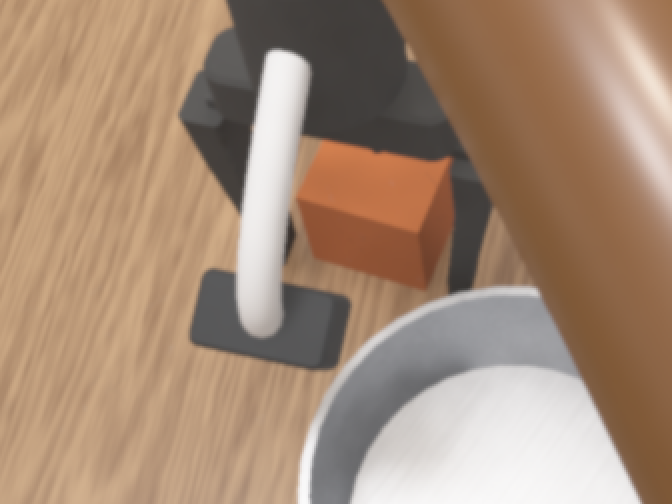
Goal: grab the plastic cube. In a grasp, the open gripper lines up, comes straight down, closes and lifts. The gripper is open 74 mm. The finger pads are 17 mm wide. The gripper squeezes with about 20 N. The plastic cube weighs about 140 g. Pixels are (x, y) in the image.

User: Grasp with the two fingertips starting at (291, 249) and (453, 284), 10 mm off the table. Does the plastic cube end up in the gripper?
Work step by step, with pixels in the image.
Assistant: Way in: clear.
The fingers overlap it by 44 mm from their tips.
Width at the pads: 54 mm
Once gripped, the pads press on it head-on.
Weight: about 140 g
Center of mass: (386, 194), 26 mm horizontally from the middle of where it's gripped
The pads can hold that.
Answer: Yes.
